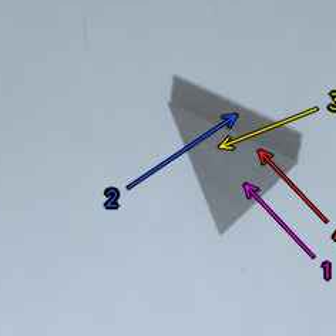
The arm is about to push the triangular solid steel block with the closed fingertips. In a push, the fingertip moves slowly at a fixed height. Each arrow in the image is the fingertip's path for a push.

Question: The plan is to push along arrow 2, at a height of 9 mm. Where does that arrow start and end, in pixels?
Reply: From (128, 187) to (235, 115)

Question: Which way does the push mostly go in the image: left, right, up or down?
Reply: right

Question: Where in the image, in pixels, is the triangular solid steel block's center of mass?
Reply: (228, 166)

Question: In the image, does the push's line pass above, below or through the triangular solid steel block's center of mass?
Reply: Above it

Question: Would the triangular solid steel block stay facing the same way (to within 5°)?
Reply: No.
